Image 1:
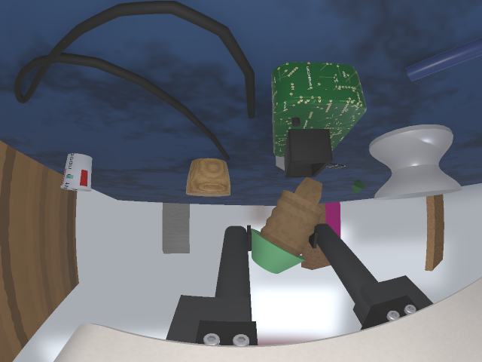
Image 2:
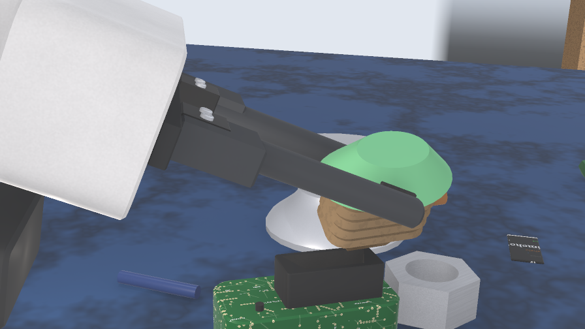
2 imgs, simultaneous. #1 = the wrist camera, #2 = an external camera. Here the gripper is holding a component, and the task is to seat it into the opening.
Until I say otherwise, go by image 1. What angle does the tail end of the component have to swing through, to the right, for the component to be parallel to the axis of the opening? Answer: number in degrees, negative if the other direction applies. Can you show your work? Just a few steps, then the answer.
Tip at (310, 183)
50 mm back along its center line: (271, 254)
If it were straight, that would be at (311, 262)
The difference has a component of 39.1 px to the left
At about 1.61 px/mm, that's 39.1 / 1.61 = 24.3 mm
Its tail end leans asin(24.3 / 50) = 29° that way, so its tip points to the right
Answer: 29

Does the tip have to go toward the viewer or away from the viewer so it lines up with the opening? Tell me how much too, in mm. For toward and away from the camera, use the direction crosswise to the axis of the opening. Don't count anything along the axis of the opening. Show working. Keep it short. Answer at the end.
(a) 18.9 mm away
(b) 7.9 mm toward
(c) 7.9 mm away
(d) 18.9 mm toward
Image 1: tip at (310, 183), opening at (305, 170)
Image 2: tip at (363, 239), opening at (329, 258)
Let g be the gap along the axis, d the offset away from image 1's camera, and s the offset to the right in image 1
s ≈ 3.0 mm
In image 1 it looks 8.3 mm out along the axis: 0.98 g + 0.2 d = 8.3
In image 2 it looks 14.5 mm across the axis (right is positive): 0.85 d - 0.52 s = 14.5
Solving: g = 4.6 mm, d = 18.9 mm
Answer: d
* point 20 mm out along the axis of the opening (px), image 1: (306, 207)
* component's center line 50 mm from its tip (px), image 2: (388, 162)
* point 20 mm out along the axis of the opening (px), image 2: (331, 215)
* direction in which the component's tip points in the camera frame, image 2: [-0.13, 0.68, 0.72]
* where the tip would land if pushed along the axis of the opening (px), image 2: (362, 249)
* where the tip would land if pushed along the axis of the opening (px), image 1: (310, 176)
